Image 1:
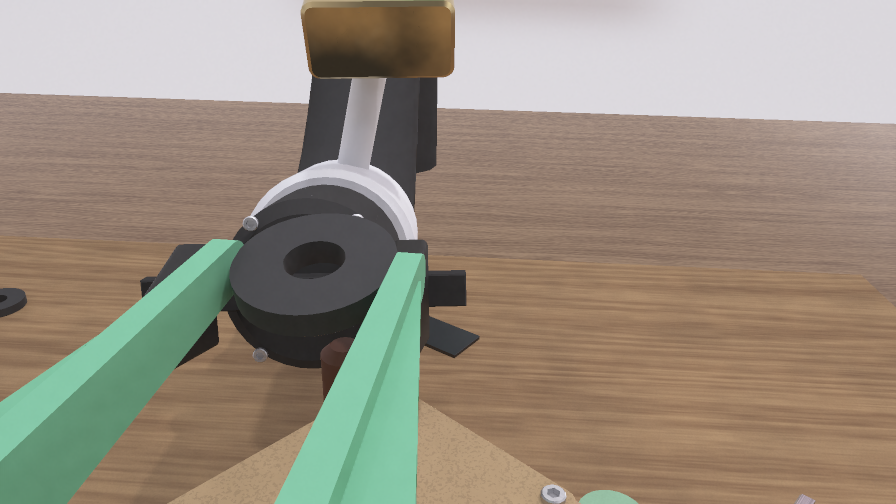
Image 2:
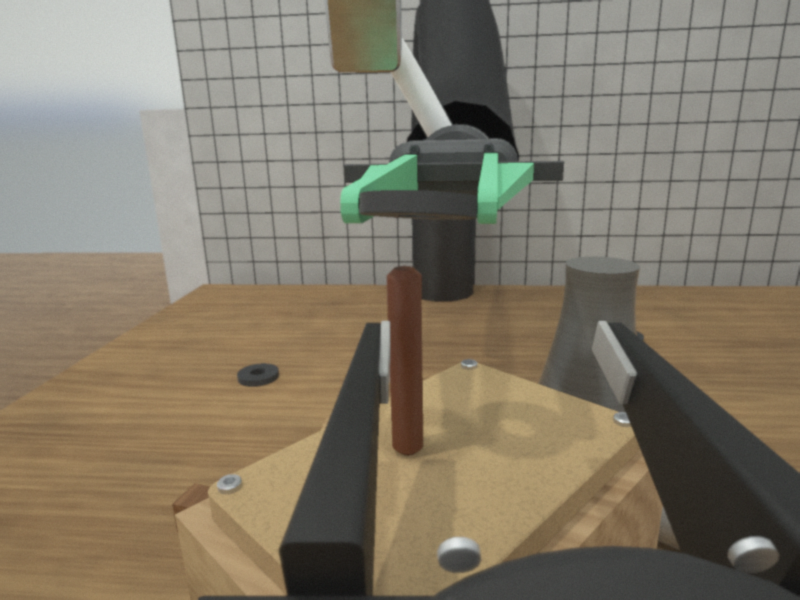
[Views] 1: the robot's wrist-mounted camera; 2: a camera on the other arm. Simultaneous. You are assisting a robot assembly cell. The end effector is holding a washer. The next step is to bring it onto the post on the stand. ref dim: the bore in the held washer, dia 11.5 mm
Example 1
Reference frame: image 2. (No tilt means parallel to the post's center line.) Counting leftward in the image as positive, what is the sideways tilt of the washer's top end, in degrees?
-3°

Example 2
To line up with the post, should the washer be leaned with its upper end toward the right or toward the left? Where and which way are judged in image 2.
Its upper end should be leaned toward the left.

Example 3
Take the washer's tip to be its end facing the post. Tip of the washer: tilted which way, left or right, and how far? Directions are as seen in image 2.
3° to the left

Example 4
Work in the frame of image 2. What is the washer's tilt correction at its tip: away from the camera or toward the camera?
The tip needs 12° away from the camera.

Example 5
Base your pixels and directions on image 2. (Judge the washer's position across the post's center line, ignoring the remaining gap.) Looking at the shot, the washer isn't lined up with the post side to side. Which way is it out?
Right
